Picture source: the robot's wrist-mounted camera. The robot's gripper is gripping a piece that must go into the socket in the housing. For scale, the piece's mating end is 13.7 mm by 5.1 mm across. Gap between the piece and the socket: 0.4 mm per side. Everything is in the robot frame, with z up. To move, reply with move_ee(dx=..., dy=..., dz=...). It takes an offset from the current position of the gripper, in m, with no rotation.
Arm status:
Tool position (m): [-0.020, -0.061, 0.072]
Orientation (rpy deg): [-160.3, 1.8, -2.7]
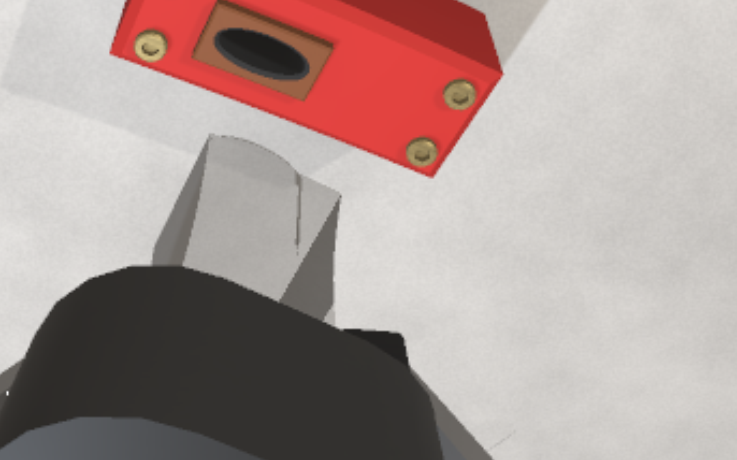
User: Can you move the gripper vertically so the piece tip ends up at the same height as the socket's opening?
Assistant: move_ee(dx=0.000, dy=0.000, dz=-0.029)
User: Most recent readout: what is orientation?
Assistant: [-160.3, 1.8, -2.7]
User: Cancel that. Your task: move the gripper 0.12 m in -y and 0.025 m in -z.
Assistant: move_ee(dx=0.000, dy=-0.120, dz=-0.025)
